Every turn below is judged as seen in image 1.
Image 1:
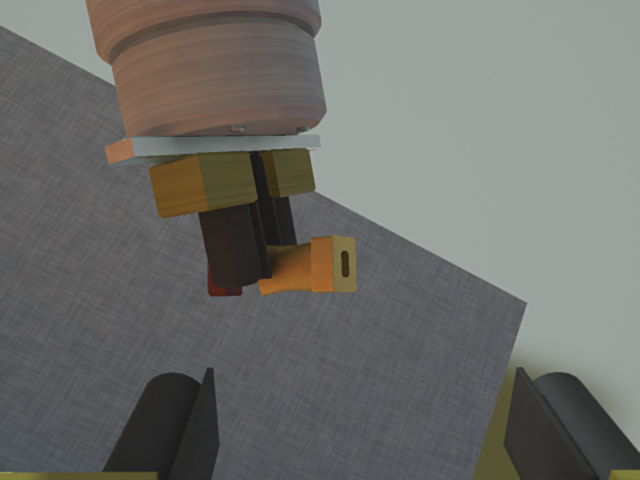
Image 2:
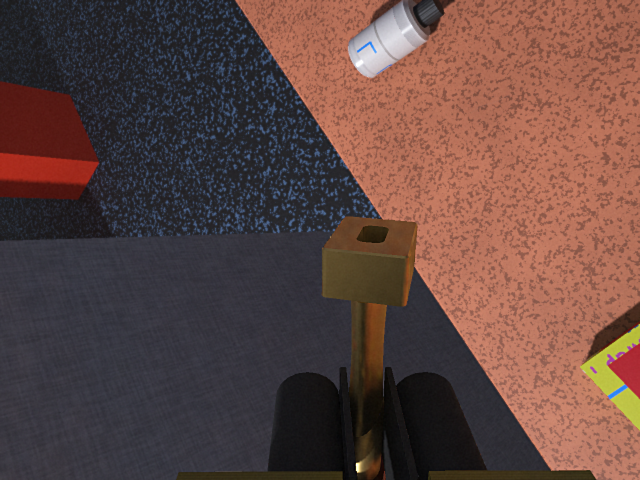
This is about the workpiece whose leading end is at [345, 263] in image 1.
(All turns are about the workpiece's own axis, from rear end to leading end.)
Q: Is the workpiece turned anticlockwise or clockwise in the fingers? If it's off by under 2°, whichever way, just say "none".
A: Clockwise
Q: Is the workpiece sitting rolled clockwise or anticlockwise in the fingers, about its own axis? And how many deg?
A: 15° clockwise
